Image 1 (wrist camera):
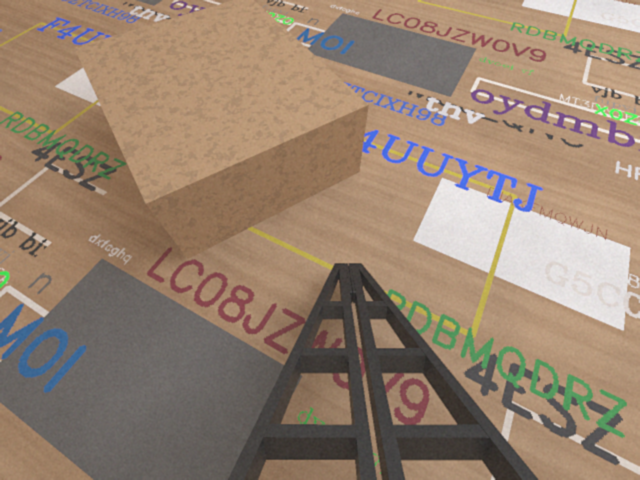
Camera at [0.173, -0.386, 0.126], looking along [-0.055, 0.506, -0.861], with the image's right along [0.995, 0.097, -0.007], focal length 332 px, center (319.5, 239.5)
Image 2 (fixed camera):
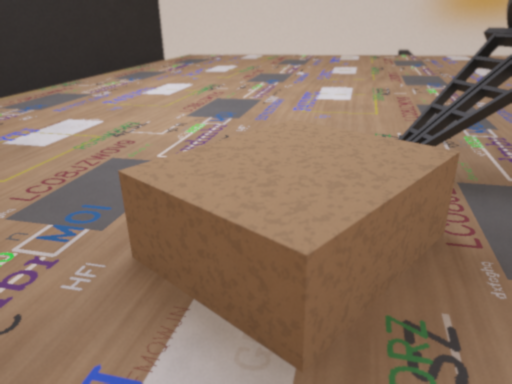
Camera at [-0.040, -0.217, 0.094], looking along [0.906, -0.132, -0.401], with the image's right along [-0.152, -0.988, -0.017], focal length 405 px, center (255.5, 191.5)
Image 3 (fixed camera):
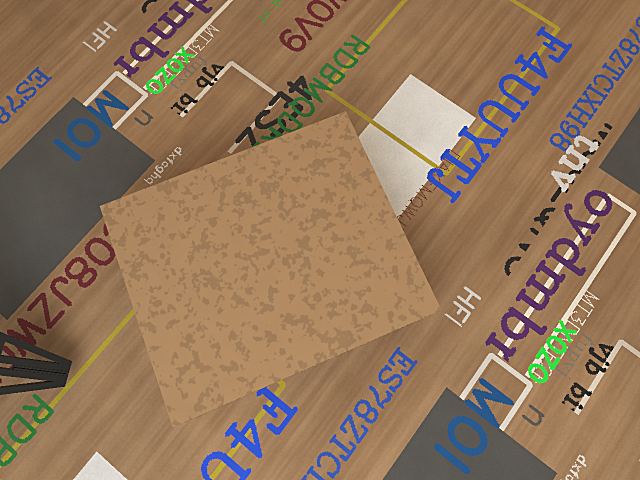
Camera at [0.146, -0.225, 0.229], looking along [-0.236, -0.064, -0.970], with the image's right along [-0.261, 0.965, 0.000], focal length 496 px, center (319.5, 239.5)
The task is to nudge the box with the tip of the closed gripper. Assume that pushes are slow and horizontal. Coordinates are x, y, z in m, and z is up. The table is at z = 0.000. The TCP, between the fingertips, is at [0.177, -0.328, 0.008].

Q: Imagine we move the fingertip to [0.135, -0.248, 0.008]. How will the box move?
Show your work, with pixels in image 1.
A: The push goes from [347, 268] to [274, 122].
In image 1, it goes mostly up.
The center of mass is at [221, 112]. Projected to the push's height, it's at [227, 130].
The push's line passes right of the center of mass.
Pushing up, right of the center of mass, turns it counterclockwise.
Answer: It slides, and turns counterclockwise by about 20° (seen from above).
